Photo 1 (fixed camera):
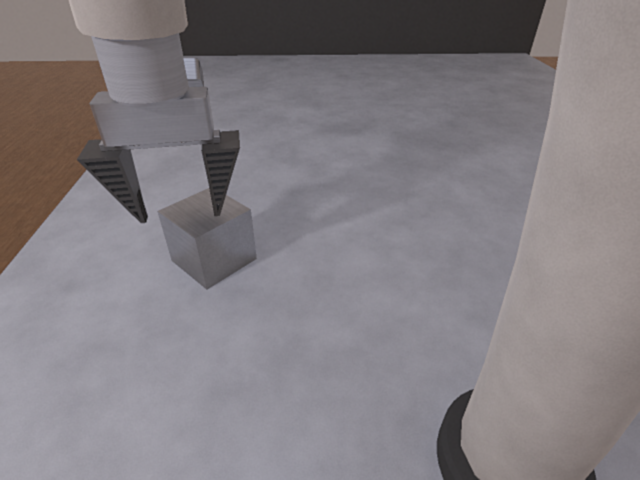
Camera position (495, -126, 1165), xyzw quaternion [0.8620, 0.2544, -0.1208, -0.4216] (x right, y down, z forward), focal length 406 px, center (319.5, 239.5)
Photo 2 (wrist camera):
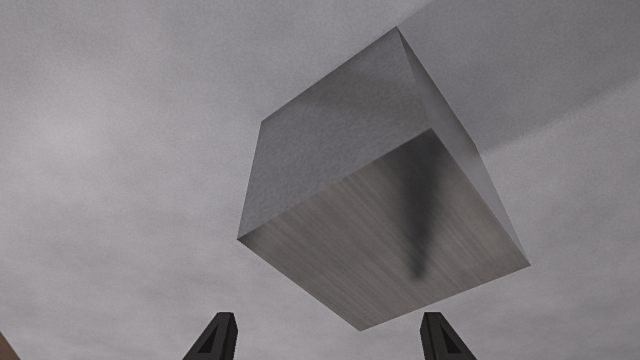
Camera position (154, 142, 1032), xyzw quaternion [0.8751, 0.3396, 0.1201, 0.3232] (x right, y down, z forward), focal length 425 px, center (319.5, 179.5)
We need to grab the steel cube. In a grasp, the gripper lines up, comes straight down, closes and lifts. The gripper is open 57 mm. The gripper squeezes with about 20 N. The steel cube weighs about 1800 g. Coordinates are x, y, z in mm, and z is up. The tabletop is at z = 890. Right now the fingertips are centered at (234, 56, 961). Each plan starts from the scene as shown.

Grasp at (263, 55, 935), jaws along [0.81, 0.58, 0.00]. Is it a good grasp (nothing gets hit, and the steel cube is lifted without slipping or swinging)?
No

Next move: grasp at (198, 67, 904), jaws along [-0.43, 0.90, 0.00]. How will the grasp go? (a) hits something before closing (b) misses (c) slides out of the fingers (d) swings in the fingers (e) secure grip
c

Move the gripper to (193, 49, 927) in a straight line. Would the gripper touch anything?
Yes.

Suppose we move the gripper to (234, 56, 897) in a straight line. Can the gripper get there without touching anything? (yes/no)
no
